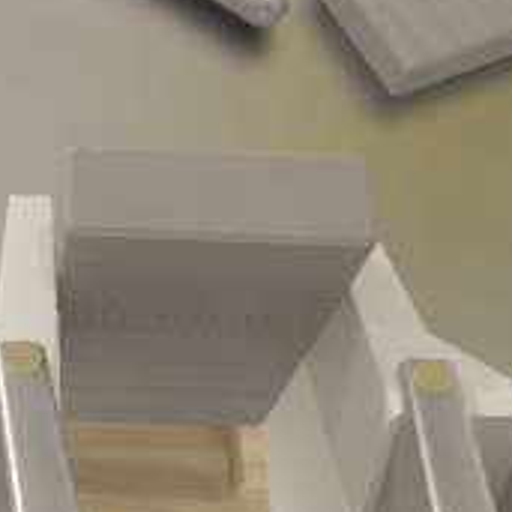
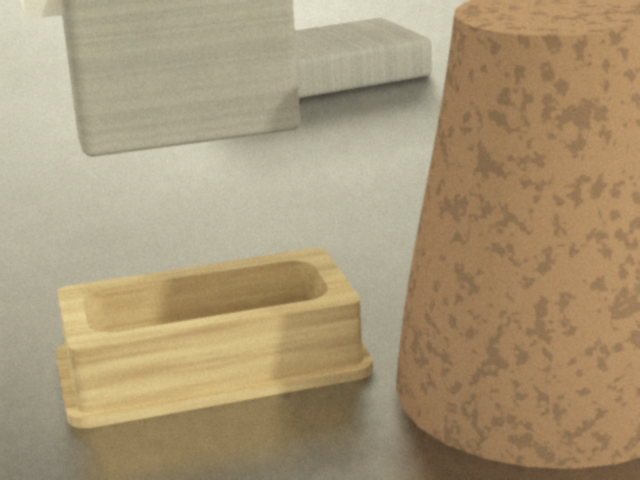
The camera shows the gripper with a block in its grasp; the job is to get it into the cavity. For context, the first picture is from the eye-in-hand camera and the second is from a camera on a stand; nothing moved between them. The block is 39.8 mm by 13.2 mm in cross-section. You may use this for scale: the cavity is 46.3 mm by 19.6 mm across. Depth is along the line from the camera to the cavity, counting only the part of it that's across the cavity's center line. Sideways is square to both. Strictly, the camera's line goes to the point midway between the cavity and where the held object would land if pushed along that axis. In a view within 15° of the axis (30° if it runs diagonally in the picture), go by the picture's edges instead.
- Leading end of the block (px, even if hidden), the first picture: (147, 386)
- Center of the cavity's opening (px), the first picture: (123, 444)
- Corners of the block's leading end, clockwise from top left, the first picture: (37, 349), (254, 358), (261, 424), (37, 414)
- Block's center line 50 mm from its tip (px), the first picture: (196, 256)
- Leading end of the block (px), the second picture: (189, 134)
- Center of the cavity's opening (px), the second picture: (205, 294)
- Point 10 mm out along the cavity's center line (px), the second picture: (201, 247)
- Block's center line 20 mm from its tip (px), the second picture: (179, 26)
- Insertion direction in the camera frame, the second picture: [0.05, 0.92, 0.39]
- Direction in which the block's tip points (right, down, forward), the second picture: [0.05, 0.92, 0.39]
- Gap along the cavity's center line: 32.5 mm
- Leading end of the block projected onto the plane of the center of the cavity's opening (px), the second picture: (204, 293)
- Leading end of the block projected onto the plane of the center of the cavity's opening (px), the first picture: (124, 446)
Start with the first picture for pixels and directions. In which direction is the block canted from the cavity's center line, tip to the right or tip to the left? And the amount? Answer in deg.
0°
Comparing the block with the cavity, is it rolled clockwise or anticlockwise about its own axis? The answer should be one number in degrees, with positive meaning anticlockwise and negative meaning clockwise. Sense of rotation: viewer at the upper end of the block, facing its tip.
0
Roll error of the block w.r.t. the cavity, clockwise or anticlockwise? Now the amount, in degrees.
0°
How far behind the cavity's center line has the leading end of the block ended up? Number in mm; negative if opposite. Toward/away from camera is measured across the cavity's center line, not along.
-0.3
